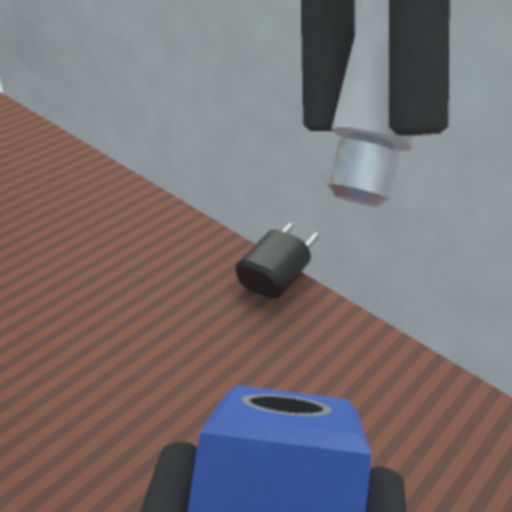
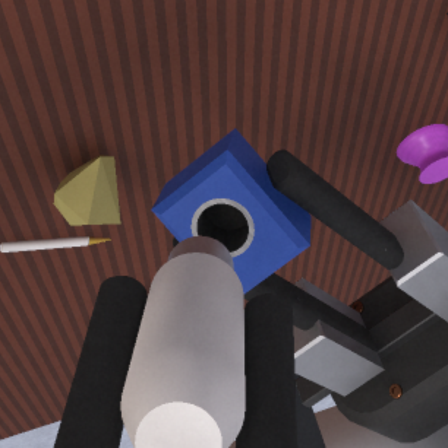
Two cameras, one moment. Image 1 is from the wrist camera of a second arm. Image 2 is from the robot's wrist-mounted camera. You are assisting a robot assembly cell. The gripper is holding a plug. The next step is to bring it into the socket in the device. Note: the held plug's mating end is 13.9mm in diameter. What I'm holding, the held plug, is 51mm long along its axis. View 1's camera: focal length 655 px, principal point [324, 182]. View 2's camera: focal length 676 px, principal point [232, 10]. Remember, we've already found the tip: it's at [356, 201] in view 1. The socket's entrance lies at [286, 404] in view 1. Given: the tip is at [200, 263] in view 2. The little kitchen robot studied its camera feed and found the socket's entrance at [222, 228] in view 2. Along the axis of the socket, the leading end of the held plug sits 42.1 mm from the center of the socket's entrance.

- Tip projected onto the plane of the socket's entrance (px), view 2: [226, 184]
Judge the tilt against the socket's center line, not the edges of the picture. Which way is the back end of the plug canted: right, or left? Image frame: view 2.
It's canted right.
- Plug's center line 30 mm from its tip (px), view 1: [388, 70]
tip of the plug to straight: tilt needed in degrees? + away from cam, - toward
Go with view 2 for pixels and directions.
-5°
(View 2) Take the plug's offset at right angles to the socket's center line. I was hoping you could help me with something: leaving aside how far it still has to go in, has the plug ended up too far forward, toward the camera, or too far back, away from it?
forward
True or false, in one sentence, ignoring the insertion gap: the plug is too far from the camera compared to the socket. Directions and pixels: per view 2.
False, it is not too far from the camera.
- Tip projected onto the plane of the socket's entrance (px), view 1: [331, 401]
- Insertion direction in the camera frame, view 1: [-0.13, 0.98, -0.14]
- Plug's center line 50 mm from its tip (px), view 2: [179, 435]
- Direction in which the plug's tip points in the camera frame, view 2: [0.01, -0.09, 1.00]
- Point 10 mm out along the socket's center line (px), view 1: [293, 352]
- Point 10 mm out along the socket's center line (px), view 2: [217, 246]
